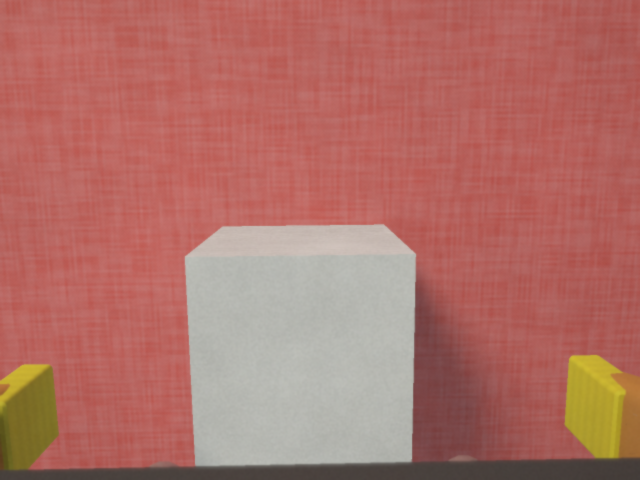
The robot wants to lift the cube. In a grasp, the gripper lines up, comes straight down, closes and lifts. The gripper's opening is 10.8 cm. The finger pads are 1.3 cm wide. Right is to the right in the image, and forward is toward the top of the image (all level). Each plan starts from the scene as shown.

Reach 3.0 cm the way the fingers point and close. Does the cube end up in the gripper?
Yes.

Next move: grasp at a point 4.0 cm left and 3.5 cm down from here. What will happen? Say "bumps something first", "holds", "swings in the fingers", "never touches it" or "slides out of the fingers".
bumps something first

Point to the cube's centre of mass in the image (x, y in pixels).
(303, 329)

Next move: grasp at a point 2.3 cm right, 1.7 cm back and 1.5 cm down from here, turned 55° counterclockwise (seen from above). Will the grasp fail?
Yes.

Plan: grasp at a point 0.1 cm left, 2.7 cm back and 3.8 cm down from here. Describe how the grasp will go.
It's held firmly, and lifts cleanly.

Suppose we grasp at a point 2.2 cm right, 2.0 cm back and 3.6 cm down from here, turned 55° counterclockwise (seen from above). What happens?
It slips out as the fingers close.

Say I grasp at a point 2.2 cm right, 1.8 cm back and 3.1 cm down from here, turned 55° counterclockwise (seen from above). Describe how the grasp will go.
It slips out as the fingers close.

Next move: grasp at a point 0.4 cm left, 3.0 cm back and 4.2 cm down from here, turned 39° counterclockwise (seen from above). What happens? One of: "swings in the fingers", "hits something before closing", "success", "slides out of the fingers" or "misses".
slides out of the fingers

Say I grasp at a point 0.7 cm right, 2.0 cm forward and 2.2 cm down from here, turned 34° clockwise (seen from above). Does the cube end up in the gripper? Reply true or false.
false

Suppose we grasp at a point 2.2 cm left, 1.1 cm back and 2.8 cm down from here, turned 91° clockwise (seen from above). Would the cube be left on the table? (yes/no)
no
